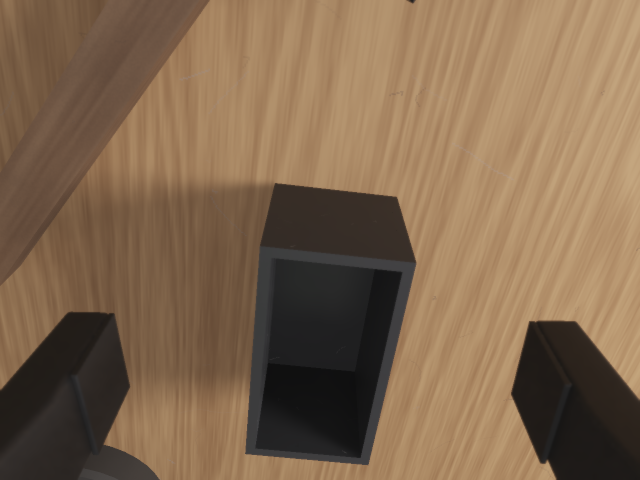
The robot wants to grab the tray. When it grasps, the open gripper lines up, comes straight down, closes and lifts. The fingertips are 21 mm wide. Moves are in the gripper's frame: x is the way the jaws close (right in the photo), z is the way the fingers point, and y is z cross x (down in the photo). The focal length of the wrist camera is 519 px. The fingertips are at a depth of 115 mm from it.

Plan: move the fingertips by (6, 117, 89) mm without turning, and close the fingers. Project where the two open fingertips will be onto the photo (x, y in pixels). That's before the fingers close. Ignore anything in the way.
(241, 418) and (424, 421)

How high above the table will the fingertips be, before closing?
26 mm

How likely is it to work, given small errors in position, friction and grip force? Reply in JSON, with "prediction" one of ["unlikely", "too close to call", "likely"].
{"prediction": "too close to call"}
